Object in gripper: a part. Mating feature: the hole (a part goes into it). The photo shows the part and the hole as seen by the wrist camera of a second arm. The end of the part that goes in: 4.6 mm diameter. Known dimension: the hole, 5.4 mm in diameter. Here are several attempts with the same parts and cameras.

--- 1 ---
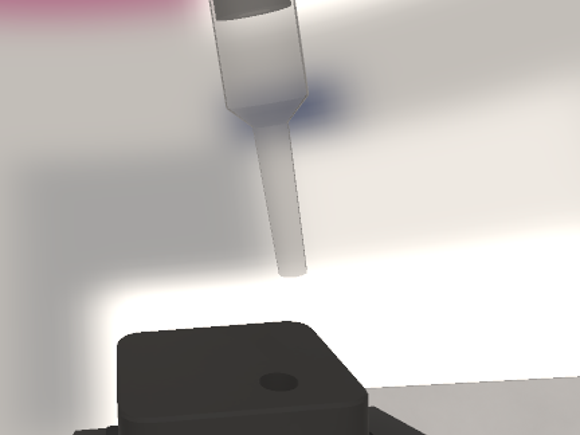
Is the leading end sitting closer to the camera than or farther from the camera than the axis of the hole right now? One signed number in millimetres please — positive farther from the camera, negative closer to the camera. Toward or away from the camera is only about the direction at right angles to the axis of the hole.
-0.4

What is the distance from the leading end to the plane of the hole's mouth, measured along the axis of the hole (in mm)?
15.4 mm

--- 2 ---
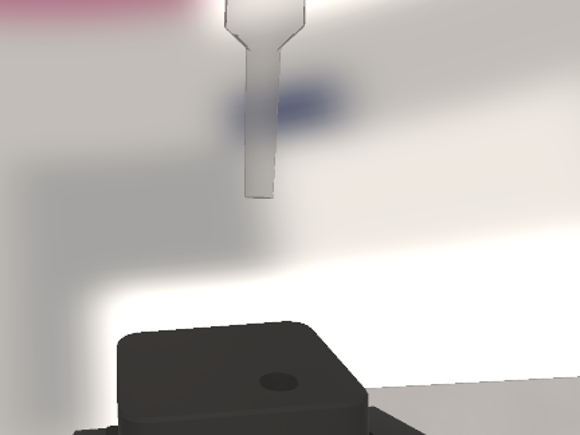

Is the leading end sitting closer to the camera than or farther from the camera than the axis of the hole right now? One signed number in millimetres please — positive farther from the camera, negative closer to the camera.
-3.3

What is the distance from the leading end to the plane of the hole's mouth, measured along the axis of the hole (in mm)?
26.0 mm

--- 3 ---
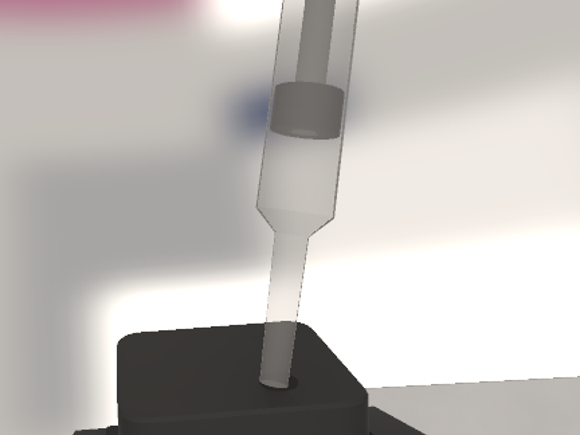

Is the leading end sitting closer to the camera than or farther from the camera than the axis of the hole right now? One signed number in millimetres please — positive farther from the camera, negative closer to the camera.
-2.0

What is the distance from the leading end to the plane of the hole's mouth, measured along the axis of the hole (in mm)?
0.7 mm

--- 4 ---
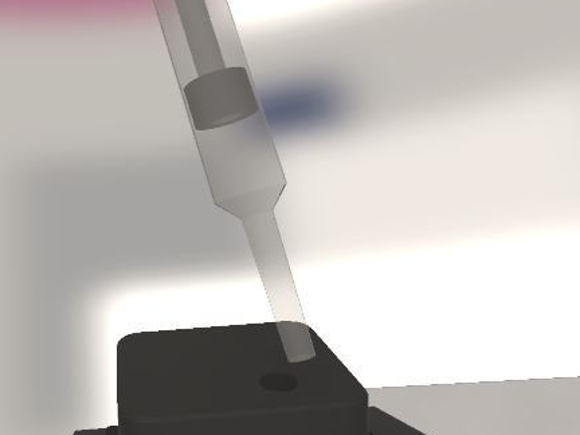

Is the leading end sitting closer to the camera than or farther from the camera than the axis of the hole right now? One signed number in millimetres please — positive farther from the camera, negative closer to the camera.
-0.3

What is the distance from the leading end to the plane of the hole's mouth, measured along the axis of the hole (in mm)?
3.7 mm

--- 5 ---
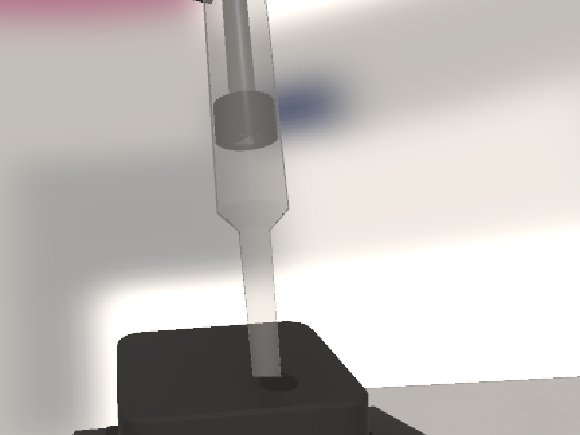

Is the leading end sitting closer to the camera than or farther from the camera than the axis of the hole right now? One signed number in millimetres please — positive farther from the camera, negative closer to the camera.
-2.0

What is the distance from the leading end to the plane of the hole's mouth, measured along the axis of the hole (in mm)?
1.7 mm

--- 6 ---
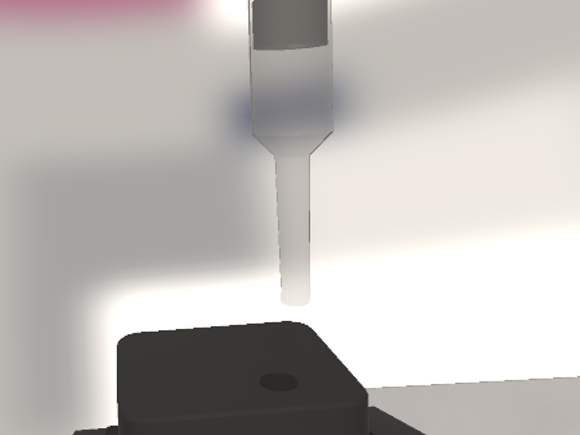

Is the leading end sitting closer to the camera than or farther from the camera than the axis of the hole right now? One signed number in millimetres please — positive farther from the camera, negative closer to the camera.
+1.1

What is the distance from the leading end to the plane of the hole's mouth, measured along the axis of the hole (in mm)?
10.8 mm

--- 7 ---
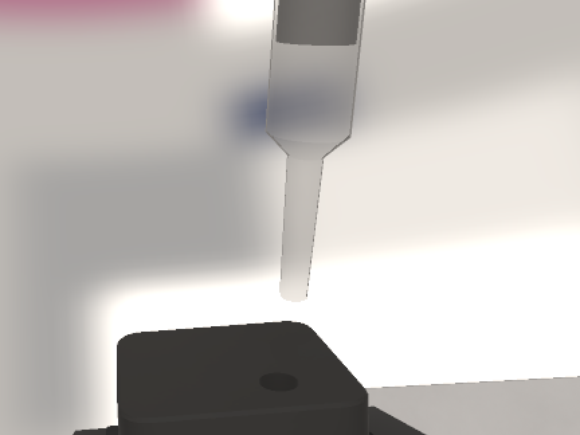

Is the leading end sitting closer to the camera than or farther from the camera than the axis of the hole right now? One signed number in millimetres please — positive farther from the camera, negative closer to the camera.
+2.1

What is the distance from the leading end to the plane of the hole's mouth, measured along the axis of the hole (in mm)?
11.4 mm

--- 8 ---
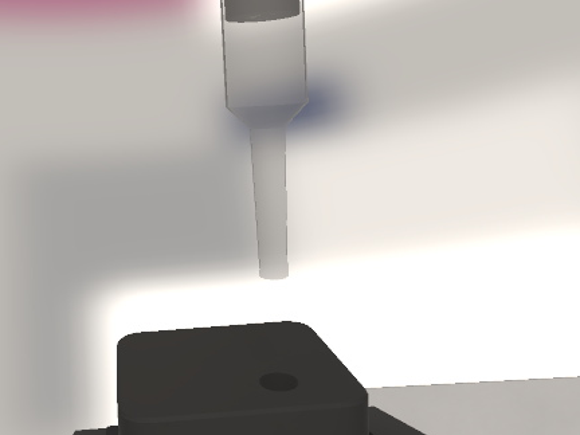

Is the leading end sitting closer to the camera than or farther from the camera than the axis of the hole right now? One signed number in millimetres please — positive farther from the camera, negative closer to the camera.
0.0

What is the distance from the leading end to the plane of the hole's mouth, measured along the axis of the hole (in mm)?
14.8 mm
